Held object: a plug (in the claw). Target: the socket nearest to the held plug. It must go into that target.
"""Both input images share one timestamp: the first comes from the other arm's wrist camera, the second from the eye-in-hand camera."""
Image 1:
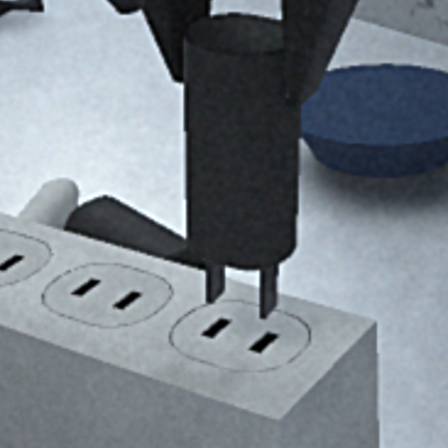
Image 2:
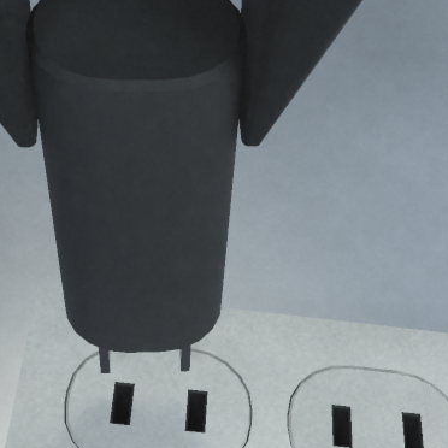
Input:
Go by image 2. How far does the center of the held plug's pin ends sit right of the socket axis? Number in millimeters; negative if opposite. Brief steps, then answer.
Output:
Leading end at x=145, y=357, socket at x=159, y=407
Gap along the axis ≈ 10.4 mm
Pushed straight in, it lands at x=141, y=390
Its miss has a component of 20.1 px left
Scale that way ≈ 5.84 px/mm
Offset = 20.1 / 5.84 = 3.4 mm
Answer: -3.4

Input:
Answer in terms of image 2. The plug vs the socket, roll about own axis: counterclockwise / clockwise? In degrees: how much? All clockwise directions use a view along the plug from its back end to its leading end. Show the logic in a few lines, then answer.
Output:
Across its leading end, its midline runs from x=101, y=358 to x=188, y=356
Matched to the socket, that would run from x=101, y=354 to x=188, y=360
So it's rolled about 6° counterclockwise
Answer: Counterclockwise, 6°

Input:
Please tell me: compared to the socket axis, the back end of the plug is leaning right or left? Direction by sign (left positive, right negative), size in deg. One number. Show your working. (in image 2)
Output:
Leading end at x=145, y=357
50 mm back along its center line: x=139, y=120
If it were straight, that would be at x=171, y=124
The difference has a component of 31.9 px left
At about 8.6 px/mm, that's 31.9 / 8.6 = 3.7 mm
Its back end leans asin(3.7 / 50) = 4° that way, so its leading end points right
Answer: +4

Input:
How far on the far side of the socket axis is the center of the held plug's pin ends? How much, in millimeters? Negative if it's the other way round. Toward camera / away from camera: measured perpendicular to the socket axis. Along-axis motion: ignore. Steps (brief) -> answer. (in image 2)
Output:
Image 2: leading end at x=145, y=357, socket at x=159, y=407
Image 1: leading end at x=242, y=305, socket at x=239, y=335
Let g be the gap along the axis, d the offset away from image 2's camera, and s the offset to the right in image 2
s ≈ -3.4 mm
In image 2 it looks 7.7 mm out along the axis: 0.5 g + 0.86 d + 0.02 s = 7.7
In image 1 it looks 6.4 mm out along the axis: 0.84 g - 0.44 d + 0.33 s = 6.4
Solving: g = 10.5 mm, d = 2.9 mm
Answer: +2.9
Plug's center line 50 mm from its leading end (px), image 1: x=242, y=93
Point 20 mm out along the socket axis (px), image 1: x=233, y=257
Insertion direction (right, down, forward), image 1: [-0.04, 0.86, 0.51]
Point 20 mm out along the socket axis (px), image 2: x=169, y=341
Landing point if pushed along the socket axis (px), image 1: x=245, y=345
